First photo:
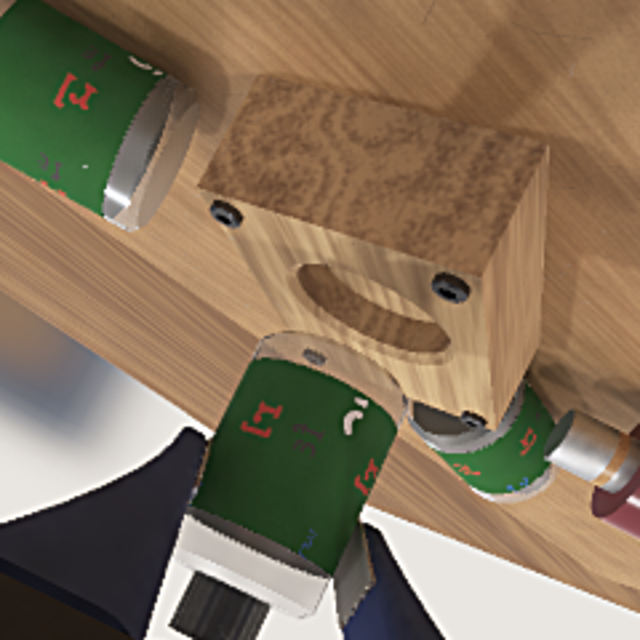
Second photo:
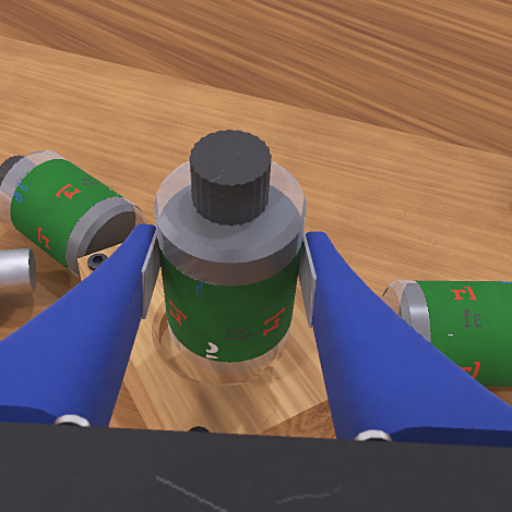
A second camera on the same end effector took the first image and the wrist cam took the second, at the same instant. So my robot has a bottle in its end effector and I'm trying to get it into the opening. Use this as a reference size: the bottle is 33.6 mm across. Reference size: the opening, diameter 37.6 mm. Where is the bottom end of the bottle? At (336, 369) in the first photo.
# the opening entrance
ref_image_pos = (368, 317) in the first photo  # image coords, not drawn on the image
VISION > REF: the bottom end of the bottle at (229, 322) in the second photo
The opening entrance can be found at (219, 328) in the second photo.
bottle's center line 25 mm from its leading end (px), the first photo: (285, 476)
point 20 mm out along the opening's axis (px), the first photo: (327, 396)
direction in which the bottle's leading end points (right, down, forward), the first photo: [0.43, -0.89, 0.16]
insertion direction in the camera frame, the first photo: [0.46, -0.88, 0.08]
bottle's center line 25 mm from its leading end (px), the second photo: (229, 266)
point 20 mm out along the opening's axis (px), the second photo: (221, 284)
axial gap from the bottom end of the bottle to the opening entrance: 16.6 mm
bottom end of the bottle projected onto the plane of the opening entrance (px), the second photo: (227, 357)
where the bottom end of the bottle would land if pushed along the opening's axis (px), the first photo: (372, 300)

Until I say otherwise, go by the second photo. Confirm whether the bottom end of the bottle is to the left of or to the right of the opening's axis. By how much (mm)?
2.7 mm right

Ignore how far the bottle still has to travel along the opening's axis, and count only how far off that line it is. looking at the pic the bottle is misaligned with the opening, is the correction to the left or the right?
to the left

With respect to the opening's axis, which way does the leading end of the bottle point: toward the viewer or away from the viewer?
away

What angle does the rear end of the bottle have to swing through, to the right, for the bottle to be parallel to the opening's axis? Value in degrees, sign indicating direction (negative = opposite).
1

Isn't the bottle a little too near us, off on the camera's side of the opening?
Yes

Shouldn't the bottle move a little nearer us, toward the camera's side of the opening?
No
